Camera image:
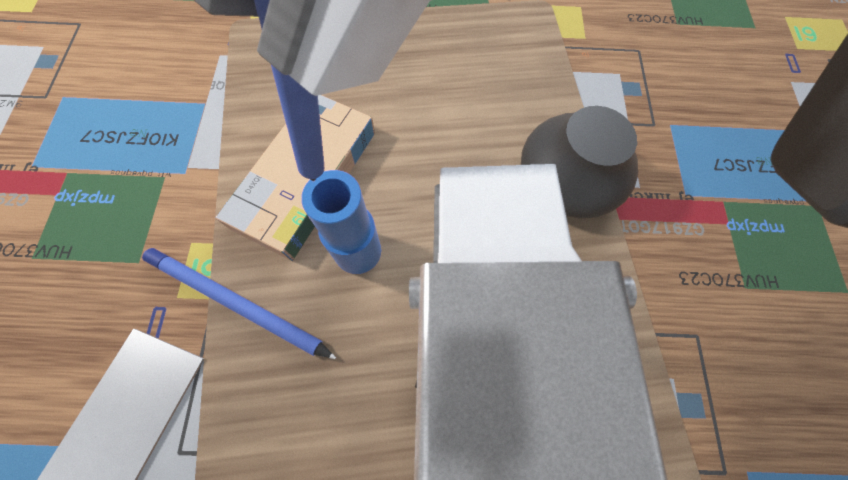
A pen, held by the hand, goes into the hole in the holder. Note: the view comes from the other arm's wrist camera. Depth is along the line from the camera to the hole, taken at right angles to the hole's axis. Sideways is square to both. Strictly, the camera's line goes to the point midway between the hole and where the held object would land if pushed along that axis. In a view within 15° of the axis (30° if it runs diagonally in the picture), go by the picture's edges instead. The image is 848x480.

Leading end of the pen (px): (313, 180)
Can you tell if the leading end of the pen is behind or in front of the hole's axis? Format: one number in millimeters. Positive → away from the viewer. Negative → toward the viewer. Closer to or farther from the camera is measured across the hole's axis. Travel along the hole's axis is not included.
-1.7
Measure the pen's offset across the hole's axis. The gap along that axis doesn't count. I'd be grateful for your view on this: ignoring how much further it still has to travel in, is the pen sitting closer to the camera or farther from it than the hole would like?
closer
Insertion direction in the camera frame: [-0.02, 0.33, 0.94]
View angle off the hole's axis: 29°
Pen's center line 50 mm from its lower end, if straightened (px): (261, 82)
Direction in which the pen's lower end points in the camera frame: [-0.21, 0.25, 0.94]
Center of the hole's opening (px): (331, 195)
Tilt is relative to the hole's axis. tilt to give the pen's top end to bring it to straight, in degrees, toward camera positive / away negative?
-9°
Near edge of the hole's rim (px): (339, 211)
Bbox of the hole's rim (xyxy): [311, 178, 350, 213]
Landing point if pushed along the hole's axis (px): (325, 202)
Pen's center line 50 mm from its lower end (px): (299, 98)
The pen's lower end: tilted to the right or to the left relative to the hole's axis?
Left
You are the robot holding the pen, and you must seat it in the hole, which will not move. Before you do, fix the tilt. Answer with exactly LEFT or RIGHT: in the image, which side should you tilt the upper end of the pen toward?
LEFT
